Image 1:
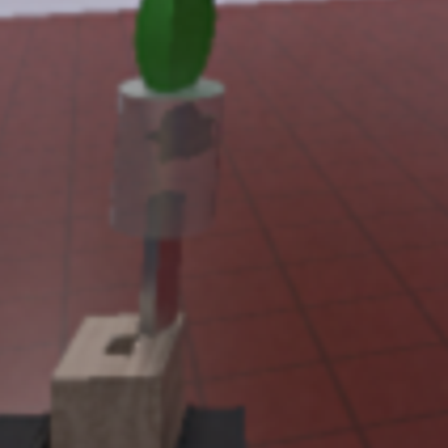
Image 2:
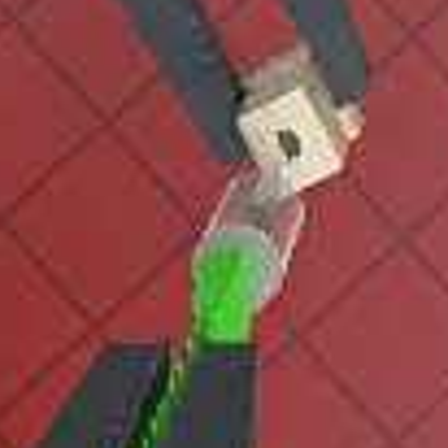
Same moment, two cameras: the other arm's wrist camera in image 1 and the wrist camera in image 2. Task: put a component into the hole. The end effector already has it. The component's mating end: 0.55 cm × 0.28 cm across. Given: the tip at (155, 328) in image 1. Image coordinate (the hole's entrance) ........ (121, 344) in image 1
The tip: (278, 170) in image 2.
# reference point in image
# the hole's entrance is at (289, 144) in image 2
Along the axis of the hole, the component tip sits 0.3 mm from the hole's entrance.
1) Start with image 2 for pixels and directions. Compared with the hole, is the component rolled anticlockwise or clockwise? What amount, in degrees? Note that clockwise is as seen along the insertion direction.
Unclear from this view: somewhere between 43.0° clockwise and 10.0° clockwise. A closer look or another angle would help.
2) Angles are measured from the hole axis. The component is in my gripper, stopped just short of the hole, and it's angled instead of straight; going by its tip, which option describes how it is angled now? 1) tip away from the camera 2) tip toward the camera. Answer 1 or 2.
2
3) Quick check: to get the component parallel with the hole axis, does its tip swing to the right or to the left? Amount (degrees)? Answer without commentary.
left, 2.1°
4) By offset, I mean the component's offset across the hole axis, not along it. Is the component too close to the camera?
No.
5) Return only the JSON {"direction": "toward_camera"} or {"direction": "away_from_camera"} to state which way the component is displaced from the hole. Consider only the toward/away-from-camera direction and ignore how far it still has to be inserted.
{"direction": "away_from_camera"}
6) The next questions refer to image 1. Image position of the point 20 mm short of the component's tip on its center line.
(166, 168)
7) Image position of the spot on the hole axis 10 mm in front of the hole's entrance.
(122, 261)
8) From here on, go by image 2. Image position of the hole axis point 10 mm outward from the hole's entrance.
(280, 168)
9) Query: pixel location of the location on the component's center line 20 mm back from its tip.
(253, 231)
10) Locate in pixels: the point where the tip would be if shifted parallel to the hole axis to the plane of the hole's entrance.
(279, 169)
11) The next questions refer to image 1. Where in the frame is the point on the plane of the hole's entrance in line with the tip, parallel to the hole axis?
(155, 331)
